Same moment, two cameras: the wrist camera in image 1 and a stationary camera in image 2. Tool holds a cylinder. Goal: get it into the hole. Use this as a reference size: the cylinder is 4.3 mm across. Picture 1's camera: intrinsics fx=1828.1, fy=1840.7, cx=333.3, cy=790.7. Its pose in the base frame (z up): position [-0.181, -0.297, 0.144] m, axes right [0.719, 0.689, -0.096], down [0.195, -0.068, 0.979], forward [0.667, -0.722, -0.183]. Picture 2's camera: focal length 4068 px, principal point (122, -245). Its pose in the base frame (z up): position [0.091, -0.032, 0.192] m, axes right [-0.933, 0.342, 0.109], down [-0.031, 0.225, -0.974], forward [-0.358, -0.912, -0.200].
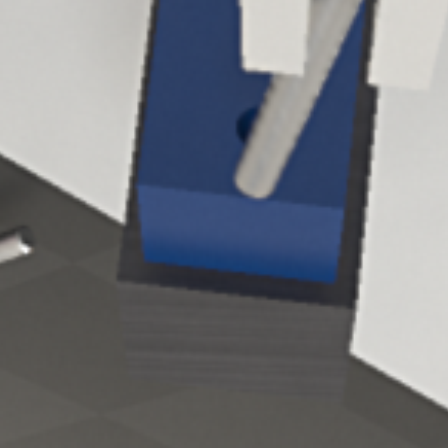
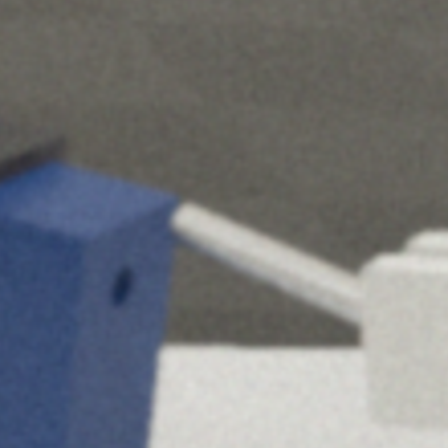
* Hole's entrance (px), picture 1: (258, 127)
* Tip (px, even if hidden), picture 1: (254, 179)
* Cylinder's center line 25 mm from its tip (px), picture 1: (319, 29)
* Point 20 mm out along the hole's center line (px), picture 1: (262, 12)
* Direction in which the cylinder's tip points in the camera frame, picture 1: [-0.27, 0.20, 0.94]
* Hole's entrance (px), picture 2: (122, 286)
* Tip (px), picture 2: (181, 222)
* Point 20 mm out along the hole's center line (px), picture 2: (280, 332)
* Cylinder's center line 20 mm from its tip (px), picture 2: (320, 284)
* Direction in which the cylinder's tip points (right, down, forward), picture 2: [-0.74, -0.26, 0.62]
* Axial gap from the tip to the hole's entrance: 7 mm
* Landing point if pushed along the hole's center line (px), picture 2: (129, 208)
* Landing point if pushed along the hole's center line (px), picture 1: (253, 211)
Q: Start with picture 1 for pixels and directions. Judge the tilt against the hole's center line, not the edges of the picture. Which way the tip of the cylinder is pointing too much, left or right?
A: It points too much to the left.
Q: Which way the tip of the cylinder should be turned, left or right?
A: It should be turned to the right.
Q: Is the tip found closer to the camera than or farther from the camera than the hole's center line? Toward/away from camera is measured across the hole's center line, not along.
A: Closer
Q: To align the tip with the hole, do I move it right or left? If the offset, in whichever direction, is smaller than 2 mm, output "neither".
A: neither
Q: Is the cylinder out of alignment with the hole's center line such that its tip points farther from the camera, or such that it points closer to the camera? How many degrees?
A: Closer, 2°
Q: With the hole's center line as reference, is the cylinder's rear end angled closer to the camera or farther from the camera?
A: Farther
